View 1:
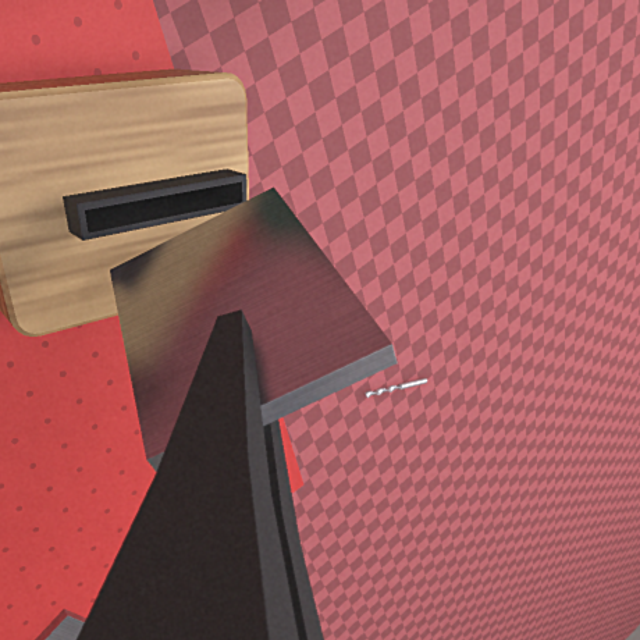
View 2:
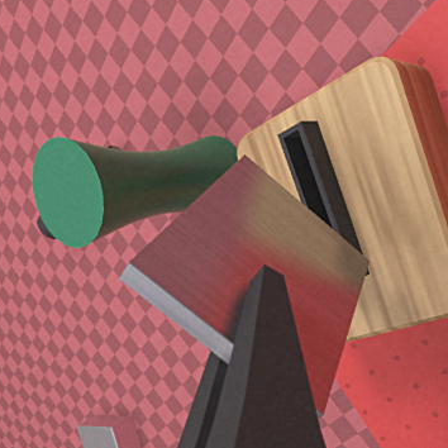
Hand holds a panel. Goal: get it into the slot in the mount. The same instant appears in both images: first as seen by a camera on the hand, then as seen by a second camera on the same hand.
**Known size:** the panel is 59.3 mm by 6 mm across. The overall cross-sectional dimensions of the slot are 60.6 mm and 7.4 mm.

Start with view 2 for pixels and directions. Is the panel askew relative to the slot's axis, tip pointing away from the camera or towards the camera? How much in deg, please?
Away, 12°
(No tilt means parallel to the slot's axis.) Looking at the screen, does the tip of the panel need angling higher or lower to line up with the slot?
Lower
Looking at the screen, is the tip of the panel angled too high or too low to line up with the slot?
Too high
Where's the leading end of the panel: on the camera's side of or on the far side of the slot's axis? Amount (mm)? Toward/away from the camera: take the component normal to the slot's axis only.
Camera's side, 5.6 mm
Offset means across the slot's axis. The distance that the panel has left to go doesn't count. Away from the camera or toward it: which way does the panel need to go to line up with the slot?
away
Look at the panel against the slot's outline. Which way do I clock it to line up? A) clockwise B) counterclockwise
A
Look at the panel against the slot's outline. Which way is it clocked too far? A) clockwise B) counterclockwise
B
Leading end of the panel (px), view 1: [194, 236]
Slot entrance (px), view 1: [169, 206]
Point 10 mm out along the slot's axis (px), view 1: [182, 211]
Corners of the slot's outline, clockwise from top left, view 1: [84, 210], [242, 181], [242, 202], [88, 233]
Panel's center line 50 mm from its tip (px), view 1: [230, 318]
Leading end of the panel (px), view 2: [303, 214]
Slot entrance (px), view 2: [316, 208]
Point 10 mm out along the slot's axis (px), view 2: [304, 211]
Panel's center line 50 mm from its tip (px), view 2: [266, 275]
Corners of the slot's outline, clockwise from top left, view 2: [283, 137], [298, 129], [349, 277], [334, 282]
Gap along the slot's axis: 20.8 mm
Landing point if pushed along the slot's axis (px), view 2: [329, 208]
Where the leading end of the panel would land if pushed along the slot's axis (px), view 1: [165, 222]
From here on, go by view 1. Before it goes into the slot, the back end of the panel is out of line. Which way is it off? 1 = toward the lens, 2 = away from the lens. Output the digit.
1
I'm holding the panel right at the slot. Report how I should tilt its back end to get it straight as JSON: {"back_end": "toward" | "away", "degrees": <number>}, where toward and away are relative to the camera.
{"back_end": "away", "degrees": 11}
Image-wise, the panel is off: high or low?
Low
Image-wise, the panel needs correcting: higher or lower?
Higher
